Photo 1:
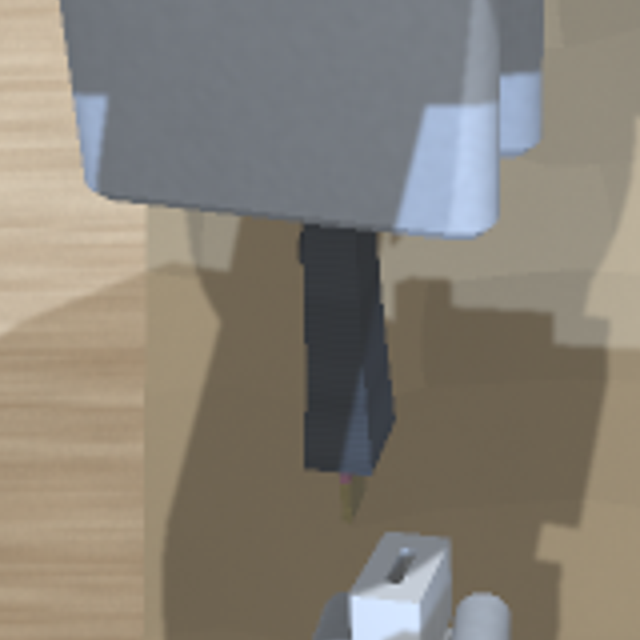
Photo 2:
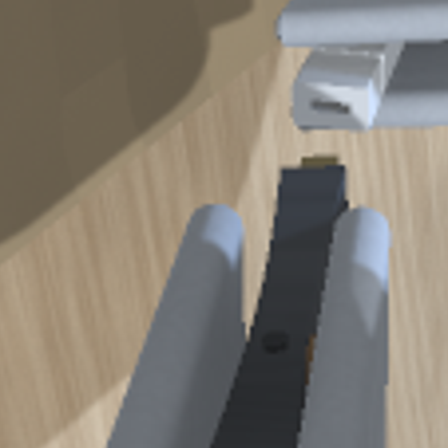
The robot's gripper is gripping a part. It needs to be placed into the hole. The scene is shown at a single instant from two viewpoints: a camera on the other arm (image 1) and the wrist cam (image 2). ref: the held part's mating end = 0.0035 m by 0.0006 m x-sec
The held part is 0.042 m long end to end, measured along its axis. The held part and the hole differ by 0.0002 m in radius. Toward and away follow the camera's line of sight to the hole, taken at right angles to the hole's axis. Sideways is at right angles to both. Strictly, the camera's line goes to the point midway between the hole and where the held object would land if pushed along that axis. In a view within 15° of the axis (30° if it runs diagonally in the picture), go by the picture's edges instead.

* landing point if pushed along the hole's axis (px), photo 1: (356, 561)
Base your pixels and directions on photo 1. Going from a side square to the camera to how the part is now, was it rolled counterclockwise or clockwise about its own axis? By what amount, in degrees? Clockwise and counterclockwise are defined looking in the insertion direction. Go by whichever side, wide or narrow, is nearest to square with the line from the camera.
Unclear from this view: probably between 37 degrees clockwise and 5 degrees clockwise. A closer look or another angle would help.
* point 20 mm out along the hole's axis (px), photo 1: (393, 287)
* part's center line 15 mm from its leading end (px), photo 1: (344, 313)
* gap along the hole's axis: 4.2 mm
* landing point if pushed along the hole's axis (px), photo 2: (331, 135)
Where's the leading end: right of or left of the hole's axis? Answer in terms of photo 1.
left
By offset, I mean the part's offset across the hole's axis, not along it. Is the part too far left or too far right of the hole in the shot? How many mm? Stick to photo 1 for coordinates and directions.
Left, 3.0 mm
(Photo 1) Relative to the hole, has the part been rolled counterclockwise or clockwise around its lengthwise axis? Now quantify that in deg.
Can't tell exactly from this view: somewhere between 10 degrees clockwise and 18 degrees counterclockwise. A closer look or another angle would help.
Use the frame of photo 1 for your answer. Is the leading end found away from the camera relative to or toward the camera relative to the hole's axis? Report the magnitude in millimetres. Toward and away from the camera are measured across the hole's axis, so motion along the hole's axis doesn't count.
away, 1.0 mm
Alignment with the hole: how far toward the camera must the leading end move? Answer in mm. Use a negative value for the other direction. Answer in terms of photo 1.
+1.0
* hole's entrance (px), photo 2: (330, 107)
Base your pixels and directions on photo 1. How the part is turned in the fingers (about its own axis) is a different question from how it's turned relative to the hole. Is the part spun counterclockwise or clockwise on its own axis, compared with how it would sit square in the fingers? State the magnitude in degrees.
Unclear from this view: probably between 15 degrees clockwise and 13 degrees counterclockwise. I'd look again from closer, or from another side.
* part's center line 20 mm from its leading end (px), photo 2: (293, 288)
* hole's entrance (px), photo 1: (401, 565)
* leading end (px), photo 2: (320, 158)
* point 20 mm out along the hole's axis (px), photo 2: (271, 231)
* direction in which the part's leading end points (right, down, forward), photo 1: [-0.04, 0.91, 0.42]
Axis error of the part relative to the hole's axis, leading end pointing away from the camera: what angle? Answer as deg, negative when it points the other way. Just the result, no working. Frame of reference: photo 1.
+9
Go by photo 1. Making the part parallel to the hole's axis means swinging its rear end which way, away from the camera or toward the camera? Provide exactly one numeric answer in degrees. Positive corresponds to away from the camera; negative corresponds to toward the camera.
+9
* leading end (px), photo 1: (354, 506)
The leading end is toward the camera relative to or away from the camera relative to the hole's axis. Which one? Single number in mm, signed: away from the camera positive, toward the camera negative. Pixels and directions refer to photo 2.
+2.9
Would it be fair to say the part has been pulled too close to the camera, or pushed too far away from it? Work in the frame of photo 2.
pushed
